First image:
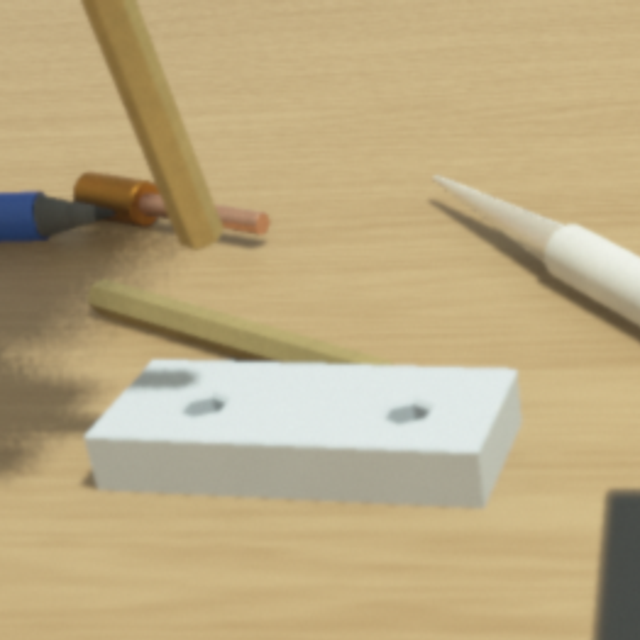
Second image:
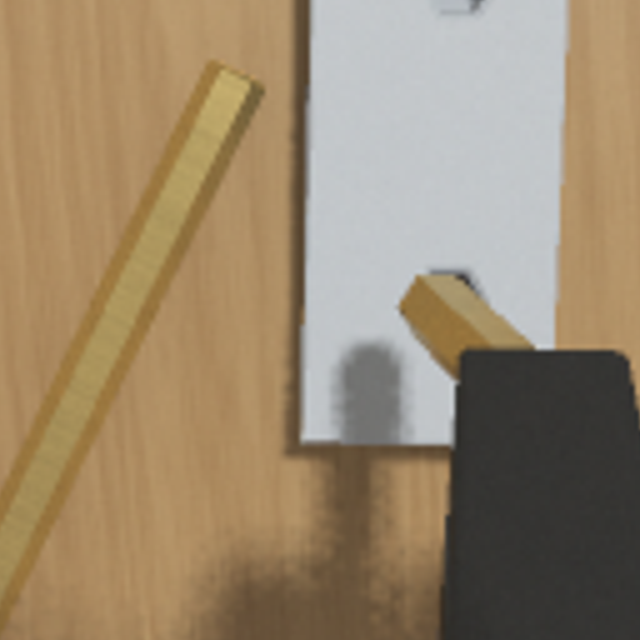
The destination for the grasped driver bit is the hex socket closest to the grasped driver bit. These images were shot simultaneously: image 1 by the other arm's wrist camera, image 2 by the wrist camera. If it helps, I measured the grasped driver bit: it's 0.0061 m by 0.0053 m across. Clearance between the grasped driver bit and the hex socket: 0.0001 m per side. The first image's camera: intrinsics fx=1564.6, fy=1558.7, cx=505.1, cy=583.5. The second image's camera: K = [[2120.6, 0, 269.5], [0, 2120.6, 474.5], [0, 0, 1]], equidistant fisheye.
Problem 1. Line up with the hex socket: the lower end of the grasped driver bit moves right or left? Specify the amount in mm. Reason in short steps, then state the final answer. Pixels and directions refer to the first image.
Leading end at (203, 239), hex socket at (203, 404)
Gap along the axis ≈ 23.2 mm
Pushed straight in, it lands at (234, 394)
Its miss has a component of 32.8 px right
Scale that way ≈ 7.22 px/mm
Offset = 32.8 / 7.22 = 4.5 mm
Answer: left, 4.5 mm
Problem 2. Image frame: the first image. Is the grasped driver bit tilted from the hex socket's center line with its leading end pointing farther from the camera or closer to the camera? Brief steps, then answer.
If it were straight, the grasped driver bit would be seen about 70° from end-on
It's seen about 62° from end-on
Its tail end leans 70 - 62 = 8° closer to the camera, so its leading end points farther from the camera
Answer: farther
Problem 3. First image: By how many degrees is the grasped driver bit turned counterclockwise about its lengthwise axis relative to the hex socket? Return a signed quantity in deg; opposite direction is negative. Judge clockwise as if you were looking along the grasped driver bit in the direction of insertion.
0
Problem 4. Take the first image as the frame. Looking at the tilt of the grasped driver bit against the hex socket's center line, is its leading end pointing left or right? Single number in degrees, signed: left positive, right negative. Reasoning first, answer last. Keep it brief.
Leading end at (203, 239)
30 mm back along its center line: (118, 26)
If it were straight, that would be at (155, 6)
The difference has a component of 40.3 px left
At about 8.42 px/mm, that's 40.3 / 8.42 = 4.8 mm
Its tail end leans asin(4.8 / 30) = 9° that way, so its leading end points right
Answer: -9
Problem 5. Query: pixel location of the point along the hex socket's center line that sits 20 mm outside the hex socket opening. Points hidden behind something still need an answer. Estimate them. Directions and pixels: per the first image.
(174, 270)
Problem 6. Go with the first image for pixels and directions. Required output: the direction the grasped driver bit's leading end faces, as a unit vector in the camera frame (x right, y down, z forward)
[0.20, 0.70, 0.69]
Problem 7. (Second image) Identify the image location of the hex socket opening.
(448, 303)
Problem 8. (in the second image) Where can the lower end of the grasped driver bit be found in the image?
(432, 305)
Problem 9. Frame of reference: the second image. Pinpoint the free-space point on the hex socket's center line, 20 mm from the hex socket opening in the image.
(465, 342)
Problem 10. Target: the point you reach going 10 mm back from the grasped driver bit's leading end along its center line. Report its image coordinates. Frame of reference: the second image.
(465, 336)
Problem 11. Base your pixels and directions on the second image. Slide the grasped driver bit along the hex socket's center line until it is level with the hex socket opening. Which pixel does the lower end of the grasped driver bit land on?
(417, 264)
